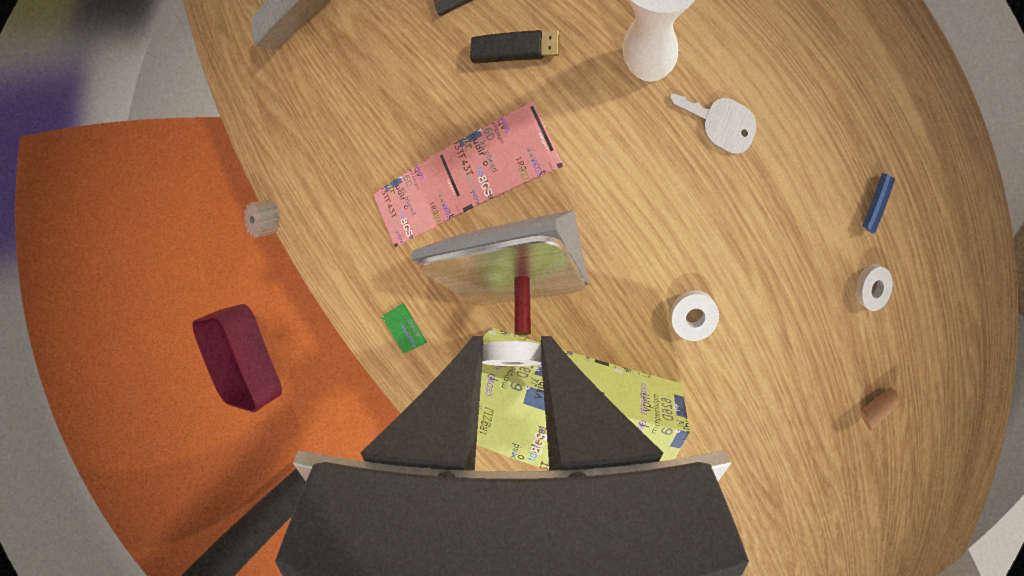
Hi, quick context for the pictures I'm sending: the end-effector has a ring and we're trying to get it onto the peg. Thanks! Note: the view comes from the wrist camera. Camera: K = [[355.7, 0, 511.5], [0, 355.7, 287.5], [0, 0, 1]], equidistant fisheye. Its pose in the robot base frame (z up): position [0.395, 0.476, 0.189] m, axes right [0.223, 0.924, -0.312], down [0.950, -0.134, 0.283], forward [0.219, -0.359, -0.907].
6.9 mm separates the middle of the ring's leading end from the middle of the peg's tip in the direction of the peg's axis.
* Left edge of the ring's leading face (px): (482, 345)
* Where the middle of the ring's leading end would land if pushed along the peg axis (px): (512, 331)
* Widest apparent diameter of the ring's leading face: 59 px
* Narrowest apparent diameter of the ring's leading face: 9 px
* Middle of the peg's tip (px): (522, 333)
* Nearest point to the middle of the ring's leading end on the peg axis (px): (522, 347)
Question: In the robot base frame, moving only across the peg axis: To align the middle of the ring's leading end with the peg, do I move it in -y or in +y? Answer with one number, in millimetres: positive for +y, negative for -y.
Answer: 3
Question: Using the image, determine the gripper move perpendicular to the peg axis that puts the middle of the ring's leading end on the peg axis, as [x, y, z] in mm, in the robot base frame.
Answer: [3.7, 2.7, -5.2]
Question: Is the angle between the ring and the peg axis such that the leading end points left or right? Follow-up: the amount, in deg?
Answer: Right, 1°
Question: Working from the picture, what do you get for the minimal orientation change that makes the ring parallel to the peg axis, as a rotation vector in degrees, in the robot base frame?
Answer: [-1, -2, 1]
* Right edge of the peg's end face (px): (530, 333)
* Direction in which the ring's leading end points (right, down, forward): [0.01, -0.95, 0.32]
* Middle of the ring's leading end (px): (512, 345)
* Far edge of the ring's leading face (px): (512, 350)
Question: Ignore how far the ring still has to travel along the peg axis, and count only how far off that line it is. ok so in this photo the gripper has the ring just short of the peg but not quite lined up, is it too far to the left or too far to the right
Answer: too far to the left
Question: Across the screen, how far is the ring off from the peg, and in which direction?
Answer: 5 mm to the left
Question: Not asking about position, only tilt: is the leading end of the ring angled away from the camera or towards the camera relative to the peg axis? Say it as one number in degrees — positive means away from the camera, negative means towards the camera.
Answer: -2
